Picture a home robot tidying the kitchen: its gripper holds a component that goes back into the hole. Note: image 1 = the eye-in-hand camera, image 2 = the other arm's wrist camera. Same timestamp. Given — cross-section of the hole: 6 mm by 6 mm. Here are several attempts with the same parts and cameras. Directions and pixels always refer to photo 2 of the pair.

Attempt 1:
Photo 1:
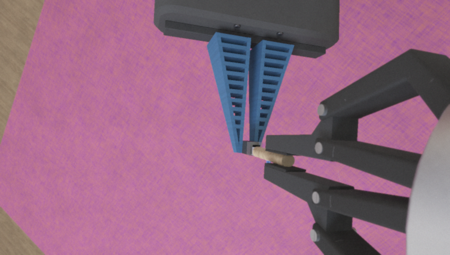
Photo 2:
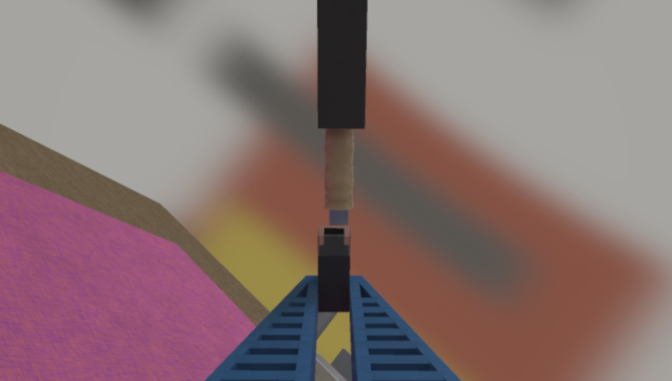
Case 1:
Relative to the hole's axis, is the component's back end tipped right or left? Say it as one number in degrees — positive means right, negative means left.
0
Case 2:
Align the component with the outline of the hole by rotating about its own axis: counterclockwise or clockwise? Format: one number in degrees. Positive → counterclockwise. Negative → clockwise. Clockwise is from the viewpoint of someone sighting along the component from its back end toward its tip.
0
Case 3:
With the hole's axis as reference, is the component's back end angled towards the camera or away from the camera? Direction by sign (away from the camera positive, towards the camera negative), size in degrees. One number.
1
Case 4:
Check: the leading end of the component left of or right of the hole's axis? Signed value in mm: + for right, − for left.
1.3
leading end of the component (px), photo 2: (338, 223)
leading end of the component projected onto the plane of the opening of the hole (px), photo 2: (338, 229)
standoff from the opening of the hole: 2.1 mm

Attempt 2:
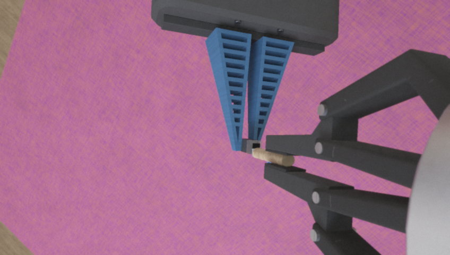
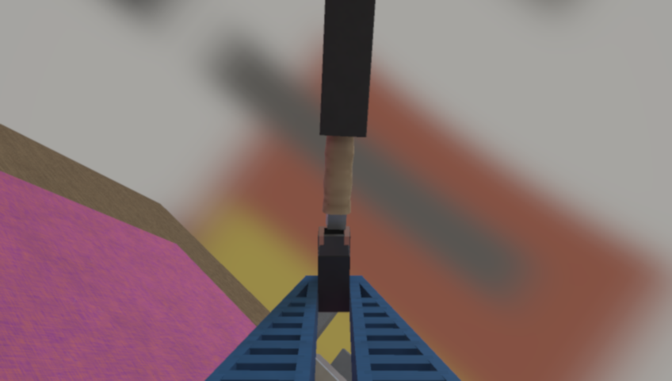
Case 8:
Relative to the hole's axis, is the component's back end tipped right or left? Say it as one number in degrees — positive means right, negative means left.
2
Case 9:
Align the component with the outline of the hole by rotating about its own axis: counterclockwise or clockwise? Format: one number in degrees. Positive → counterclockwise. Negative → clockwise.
-6
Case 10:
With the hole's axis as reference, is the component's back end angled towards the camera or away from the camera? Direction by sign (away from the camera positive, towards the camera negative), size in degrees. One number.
-1
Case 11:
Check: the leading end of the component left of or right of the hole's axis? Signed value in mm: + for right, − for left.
0.4
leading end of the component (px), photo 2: (335, 226)
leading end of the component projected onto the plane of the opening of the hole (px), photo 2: (335, 227)
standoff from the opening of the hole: 0.3 mm

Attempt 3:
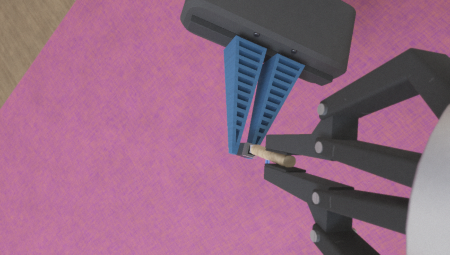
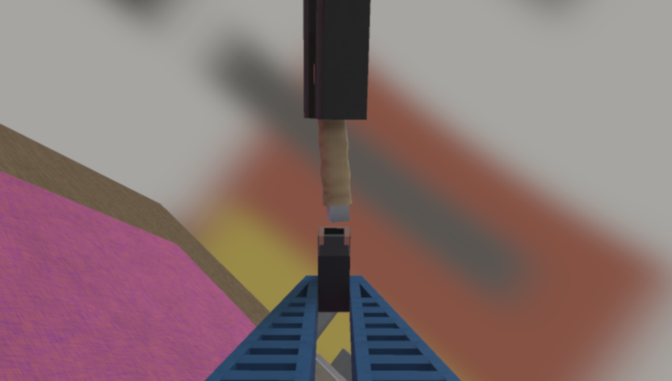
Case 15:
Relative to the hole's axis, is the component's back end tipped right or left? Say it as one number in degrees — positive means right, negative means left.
-4
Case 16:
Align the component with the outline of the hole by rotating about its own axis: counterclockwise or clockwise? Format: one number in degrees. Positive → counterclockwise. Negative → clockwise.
-14
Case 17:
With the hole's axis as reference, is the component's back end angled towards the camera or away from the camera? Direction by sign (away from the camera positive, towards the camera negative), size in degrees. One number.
8
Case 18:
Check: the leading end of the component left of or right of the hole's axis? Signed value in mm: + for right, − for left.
1.2
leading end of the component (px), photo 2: (338, 220)
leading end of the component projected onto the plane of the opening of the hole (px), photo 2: (338, 232)
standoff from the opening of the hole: 3.6 mm

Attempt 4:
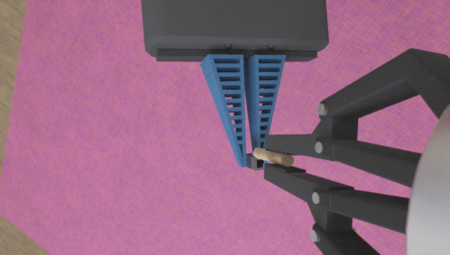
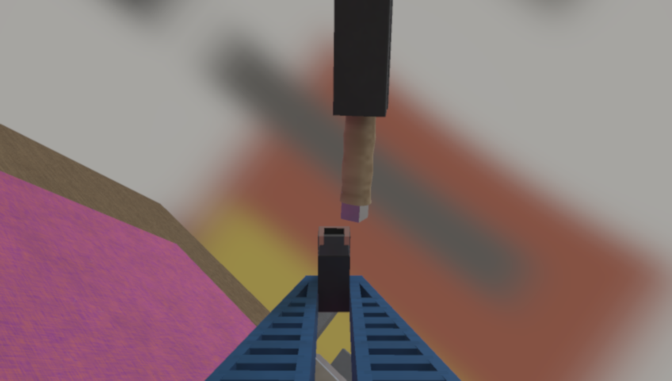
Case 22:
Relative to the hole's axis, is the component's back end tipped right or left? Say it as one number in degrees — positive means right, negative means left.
3
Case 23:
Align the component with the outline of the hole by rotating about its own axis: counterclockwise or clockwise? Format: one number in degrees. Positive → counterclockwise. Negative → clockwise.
29
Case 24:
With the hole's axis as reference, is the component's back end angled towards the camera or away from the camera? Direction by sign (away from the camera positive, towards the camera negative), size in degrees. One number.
-2
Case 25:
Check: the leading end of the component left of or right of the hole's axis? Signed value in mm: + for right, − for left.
5.7
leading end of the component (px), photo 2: (354, 218)
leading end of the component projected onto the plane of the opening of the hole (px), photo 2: (353, 241)
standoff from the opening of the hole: 6.8 mm

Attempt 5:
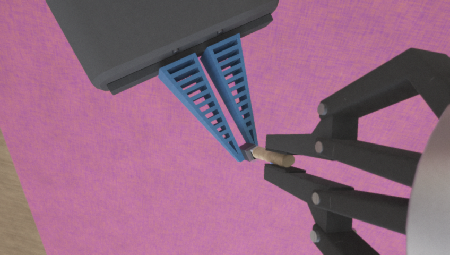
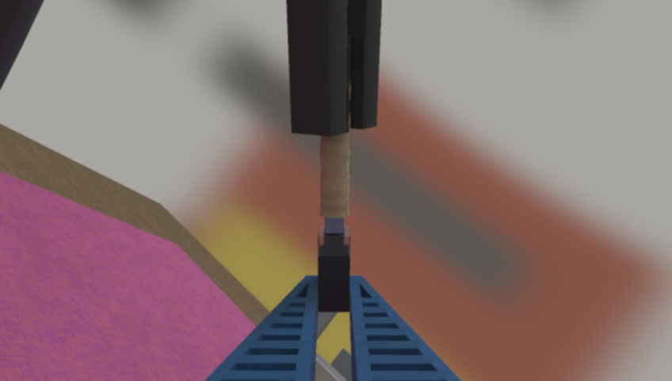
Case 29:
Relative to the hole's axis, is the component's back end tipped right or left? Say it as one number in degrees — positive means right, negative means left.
0
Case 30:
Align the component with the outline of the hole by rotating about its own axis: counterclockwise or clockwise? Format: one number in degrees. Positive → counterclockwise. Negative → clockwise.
0
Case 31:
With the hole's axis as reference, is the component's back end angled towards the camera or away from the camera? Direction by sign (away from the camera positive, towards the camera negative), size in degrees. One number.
1
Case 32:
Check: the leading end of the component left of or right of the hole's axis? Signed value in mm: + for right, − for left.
0.0
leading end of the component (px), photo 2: (334, 230)
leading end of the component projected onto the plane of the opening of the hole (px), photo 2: (334, 233)
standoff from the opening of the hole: 0.8 mm

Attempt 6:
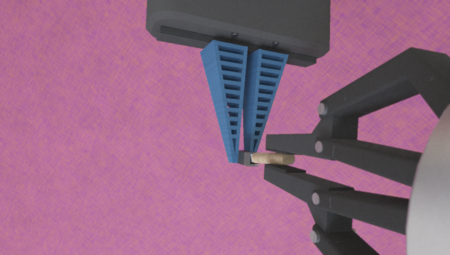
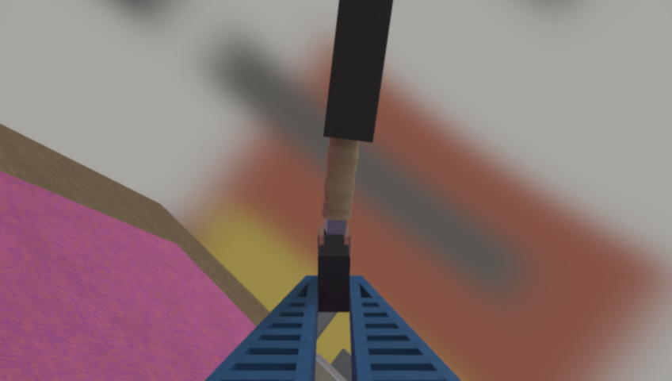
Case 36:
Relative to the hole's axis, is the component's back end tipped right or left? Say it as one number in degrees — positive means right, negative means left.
5
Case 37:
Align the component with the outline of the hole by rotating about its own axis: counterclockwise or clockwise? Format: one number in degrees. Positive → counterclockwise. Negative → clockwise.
-9
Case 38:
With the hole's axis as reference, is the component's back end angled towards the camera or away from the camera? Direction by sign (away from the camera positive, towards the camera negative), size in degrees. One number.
-6
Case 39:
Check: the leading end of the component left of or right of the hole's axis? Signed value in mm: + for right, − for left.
0.1
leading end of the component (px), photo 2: (334, 230)
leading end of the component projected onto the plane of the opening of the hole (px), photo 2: (334, 232)
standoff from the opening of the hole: 0.7 mm
